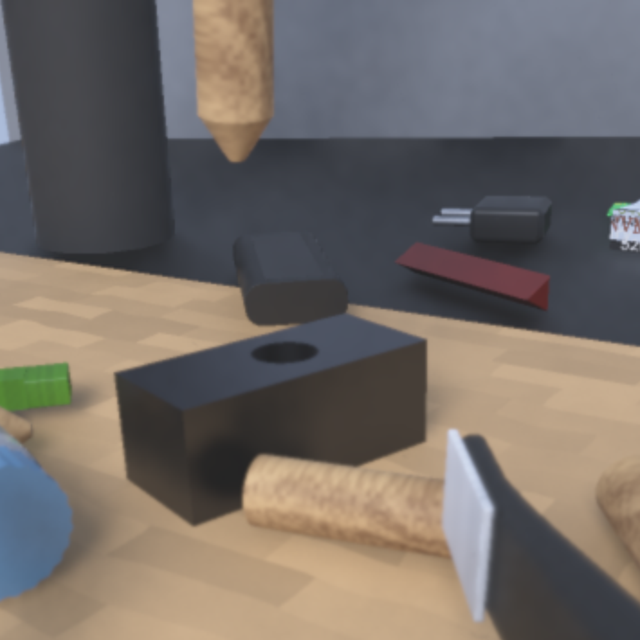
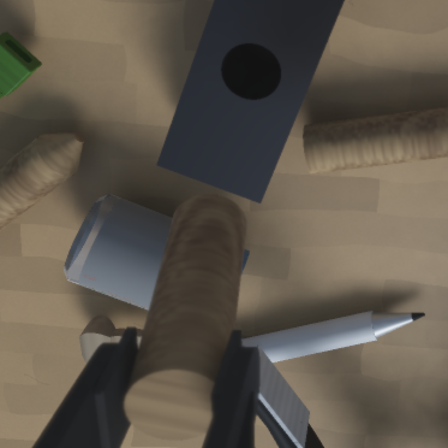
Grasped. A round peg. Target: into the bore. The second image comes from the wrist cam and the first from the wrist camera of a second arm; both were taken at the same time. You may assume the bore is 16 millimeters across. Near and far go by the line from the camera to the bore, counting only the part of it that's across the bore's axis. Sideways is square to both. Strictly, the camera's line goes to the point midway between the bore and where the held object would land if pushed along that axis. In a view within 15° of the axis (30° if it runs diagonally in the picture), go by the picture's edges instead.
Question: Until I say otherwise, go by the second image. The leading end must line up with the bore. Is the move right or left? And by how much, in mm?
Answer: 6.4 mm left
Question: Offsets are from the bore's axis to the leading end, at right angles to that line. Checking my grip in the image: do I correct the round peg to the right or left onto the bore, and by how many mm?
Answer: Left, 6.4 mm
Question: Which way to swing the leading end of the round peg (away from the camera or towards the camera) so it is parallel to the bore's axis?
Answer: Away
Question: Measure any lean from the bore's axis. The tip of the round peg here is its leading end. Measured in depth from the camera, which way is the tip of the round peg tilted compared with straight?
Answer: Toward the camera
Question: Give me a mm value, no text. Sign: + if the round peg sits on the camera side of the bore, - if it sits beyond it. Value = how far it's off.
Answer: -12.5
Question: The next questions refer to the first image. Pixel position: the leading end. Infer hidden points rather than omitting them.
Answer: (237, 159)
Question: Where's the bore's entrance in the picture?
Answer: (284, 352)
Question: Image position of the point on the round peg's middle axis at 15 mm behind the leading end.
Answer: (235, 83)
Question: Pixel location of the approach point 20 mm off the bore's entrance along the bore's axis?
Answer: (280, 268)
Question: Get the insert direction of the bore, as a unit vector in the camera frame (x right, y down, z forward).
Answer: [0.04, 0.92, 0.39]
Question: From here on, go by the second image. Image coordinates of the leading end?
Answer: (214, 200)
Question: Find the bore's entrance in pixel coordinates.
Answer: (251, 71)
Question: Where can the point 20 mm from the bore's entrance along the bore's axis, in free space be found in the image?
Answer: (235, 98)
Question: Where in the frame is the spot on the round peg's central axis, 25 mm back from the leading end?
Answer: (200, 273)
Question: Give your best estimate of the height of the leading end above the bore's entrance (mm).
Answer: 45.8
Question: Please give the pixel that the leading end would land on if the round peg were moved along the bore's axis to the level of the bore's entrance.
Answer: (253, 120)
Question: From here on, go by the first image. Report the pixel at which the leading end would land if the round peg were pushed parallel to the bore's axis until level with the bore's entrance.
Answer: (250, 370)
